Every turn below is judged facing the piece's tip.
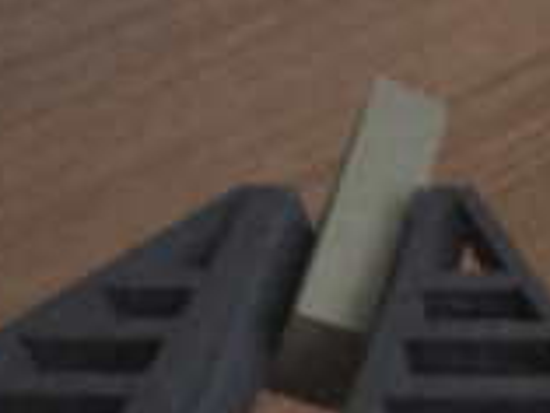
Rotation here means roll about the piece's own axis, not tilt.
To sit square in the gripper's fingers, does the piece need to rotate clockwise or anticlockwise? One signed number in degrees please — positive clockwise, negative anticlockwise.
30
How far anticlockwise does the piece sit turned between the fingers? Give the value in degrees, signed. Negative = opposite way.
30
